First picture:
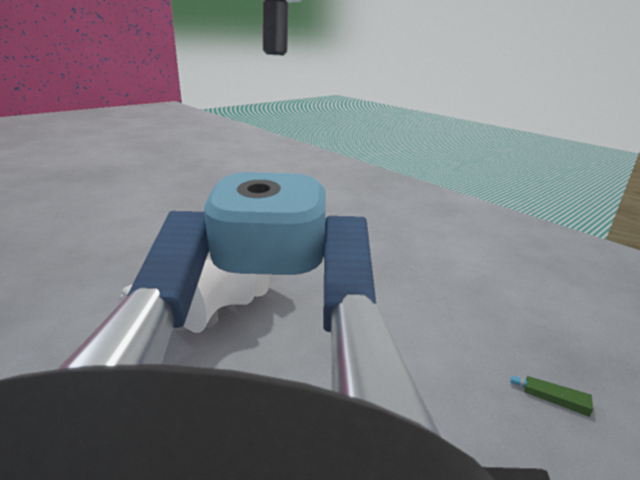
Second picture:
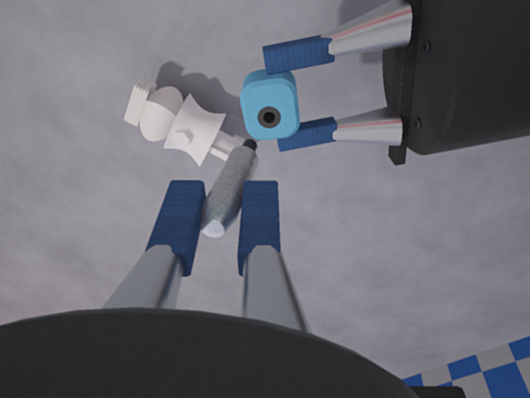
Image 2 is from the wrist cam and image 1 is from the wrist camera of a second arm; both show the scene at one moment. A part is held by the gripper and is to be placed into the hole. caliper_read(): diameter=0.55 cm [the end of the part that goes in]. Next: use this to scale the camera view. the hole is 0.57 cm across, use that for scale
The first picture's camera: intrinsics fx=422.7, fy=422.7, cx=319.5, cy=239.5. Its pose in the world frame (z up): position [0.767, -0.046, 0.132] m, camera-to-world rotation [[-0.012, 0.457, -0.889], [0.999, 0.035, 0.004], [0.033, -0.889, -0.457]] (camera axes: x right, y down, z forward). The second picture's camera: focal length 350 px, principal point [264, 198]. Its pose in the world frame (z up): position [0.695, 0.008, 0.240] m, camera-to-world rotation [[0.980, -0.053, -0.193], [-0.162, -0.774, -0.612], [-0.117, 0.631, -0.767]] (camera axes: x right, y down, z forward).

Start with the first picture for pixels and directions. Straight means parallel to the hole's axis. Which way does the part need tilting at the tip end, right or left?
Right

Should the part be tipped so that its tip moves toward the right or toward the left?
Its tip should move toward the right.

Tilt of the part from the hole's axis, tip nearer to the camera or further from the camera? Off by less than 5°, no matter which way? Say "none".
nearer

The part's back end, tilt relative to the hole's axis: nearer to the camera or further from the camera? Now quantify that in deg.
9° further

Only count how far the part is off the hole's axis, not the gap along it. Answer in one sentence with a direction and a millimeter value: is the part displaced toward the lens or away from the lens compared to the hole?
It is displaced 5.2 mm away from the lens.

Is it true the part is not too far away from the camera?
No

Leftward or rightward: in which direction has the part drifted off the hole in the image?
Rightward

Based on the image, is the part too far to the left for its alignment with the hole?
No
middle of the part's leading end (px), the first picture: [275, 55]
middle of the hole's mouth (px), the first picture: [258, 188]
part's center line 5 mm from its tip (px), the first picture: [275, 30]
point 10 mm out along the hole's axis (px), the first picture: [256, 149]
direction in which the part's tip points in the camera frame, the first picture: [-0.06, 0.92, 0.39]
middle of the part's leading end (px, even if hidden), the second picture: [250, 144]
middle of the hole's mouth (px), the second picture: [269, 117]
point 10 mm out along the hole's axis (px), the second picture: [268, 127]
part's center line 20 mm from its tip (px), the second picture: [237, 173]
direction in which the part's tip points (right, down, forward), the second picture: [0.20, -0.61, 0.77]
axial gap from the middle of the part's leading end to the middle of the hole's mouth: 0.0297 m
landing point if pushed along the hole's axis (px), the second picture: [254, 110]
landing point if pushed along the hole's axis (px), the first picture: [278, 179]
